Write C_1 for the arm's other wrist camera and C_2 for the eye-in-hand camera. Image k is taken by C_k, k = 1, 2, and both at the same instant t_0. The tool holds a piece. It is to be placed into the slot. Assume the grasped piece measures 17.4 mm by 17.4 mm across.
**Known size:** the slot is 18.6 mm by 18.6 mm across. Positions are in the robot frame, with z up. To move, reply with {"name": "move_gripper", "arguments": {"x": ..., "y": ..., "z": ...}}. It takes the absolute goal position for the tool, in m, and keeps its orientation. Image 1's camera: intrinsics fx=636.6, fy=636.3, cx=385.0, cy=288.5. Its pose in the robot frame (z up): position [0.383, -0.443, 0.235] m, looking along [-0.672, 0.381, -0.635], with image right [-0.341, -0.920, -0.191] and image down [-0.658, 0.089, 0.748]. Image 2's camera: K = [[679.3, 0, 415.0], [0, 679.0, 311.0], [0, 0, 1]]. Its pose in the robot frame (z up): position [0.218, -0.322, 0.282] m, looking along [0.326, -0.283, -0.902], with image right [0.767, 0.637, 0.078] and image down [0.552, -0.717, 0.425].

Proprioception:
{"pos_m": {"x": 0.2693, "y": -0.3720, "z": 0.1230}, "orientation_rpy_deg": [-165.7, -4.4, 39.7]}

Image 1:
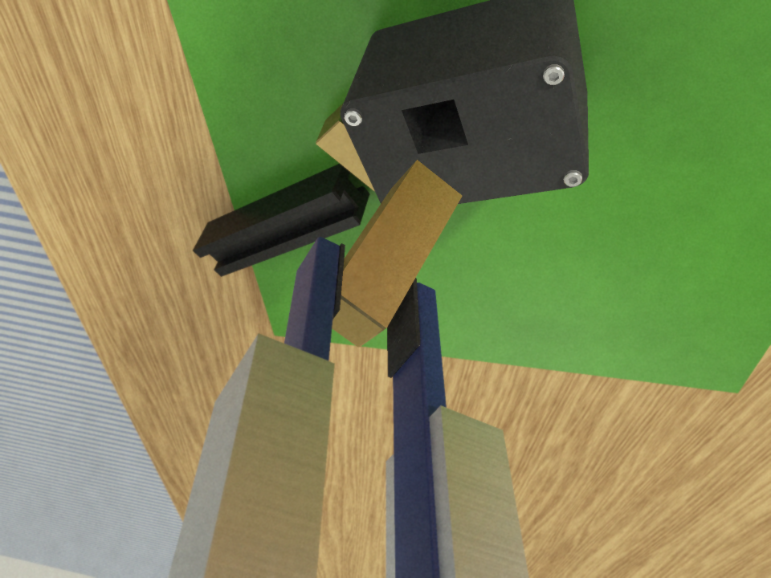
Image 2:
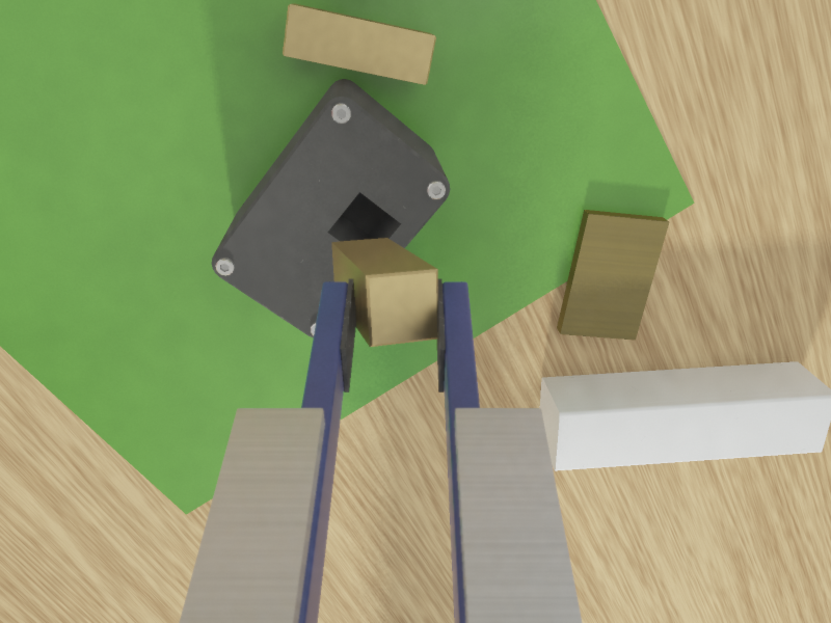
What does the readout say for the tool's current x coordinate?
0.2693

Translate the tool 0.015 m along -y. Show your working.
Now at {"x": 0.2693, "y": -0.3720, "z": 0.1230}
Move by {"x": 0.0000, "y": -0.0150, "z": 0.0000}
x: 0.2693 + 0.0000 = 0.2693
y: -0.3720 - 0.0150 = -0.3870
z: 0.1230 + 0.0000 = 0.1230
=> {"name": "move_gripper", "arguments": {"x": 0.2693, "y": -0.3870, "z": 0.1230}}
